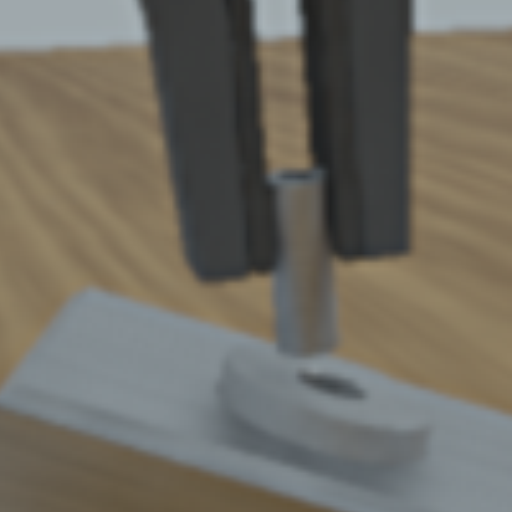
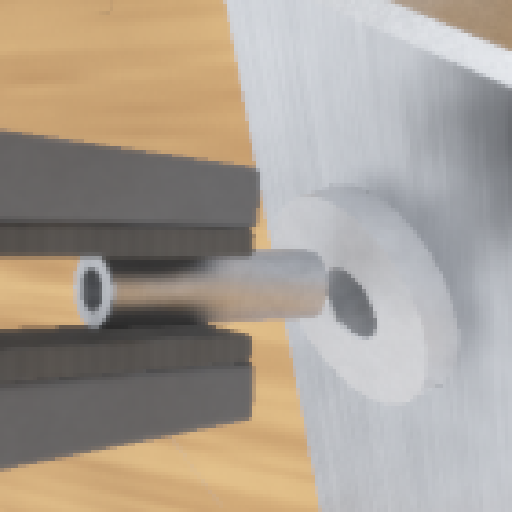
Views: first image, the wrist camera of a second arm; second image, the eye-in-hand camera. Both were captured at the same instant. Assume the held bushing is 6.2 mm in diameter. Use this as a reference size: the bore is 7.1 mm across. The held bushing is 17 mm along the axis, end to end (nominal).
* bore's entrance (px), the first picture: x=331, y=384
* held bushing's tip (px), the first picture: x=308, y=346
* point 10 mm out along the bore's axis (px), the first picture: x=361, y=285
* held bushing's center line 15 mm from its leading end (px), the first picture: x=296, y=193
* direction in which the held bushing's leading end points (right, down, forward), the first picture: [0.07, 0.99, 0.15]
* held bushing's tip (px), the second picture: x=307, y=284
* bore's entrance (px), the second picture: x=348, y=304
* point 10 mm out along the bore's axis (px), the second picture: x=243, y=350
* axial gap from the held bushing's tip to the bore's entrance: 3.0 mm
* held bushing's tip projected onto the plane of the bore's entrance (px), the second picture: x=338, y=271
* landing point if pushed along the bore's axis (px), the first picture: x=298, y=376
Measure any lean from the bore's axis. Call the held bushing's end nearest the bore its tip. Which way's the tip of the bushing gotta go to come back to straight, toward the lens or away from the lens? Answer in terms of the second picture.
Toward
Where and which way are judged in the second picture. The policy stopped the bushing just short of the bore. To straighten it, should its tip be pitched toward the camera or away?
Its tip should be pitched toward the camera.
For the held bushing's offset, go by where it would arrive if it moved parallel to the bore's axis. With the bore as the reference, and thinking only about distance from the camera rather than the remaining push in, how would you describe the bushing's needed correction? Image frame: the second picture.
Further from the camera
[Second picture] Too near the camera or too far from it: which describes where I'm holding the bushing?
Too near the camera.
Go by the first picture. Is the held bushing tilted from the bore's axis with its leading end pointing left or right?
right
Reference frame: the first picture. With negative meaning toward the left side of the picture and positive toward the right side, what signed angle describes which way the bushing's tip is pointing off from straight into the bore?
+20°
